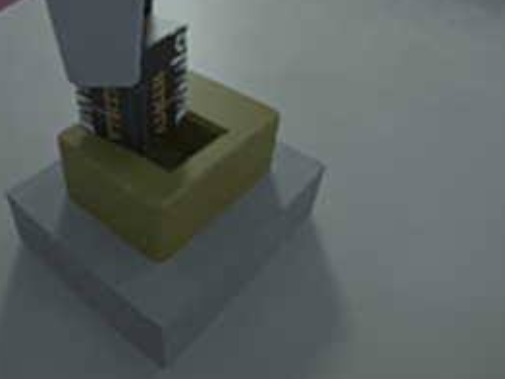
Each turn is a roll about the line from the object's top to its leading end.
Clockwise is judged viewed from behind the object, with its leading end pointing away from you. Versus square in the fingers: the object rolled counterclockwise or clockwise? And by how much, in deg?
clockwise, 31 deg
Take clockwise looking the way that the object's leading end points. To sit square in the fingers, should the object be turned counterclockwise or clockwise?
counterclockwise
